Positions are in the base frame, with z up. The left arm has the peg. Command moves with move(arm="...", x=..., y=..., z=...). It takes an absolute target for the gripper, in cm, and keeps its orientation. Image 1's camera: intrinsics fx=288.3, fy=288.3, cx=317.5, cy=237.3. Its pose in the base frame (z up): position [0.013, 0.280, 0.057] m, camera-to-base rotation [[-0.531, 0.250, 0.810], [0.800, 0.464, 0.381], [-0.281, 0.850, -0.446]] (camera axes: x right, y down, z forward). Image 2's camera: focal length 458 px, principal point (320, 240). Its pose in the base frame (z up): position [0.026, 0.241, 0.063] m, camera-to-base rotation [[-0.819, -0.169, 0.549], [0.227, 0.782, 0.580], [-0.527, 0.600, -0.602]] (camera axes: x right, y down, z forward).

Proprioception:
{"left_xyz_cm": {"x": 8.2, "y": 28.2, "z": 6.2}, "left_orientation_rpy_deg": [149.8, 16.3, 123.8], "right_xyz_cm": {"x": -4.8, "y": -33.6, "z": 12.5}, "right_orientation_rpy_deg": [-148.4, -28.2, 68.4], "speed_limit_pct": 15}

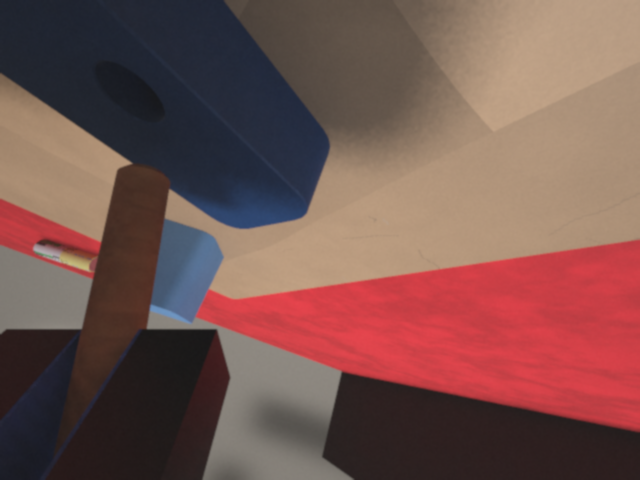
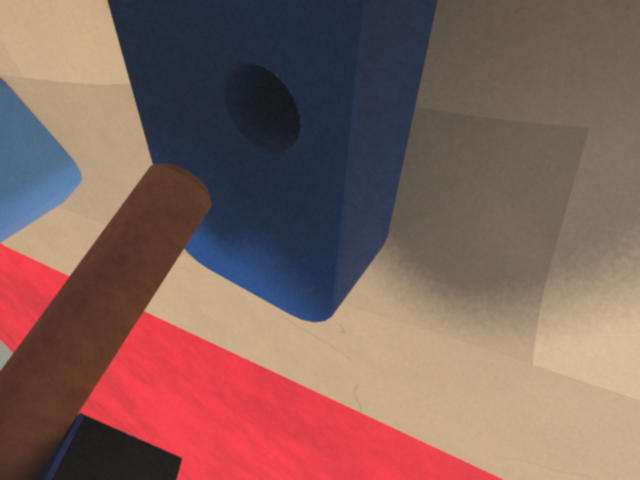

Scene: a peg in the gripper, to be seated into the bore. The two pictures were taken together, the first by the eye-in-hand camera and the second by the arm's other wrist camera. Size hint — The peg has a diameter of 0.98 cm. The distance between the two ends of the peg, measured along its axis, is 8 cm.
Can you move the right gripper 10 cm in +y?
move(arm="right", x=-4.8, y=-23.6, z=12.5)
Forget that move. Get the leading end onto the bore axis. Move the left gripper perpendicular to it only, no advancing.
move(arm="left", x=7.1, y=27.5, z=6.2)
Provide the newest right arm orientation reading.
[-148.4, -28.2, 68.4]
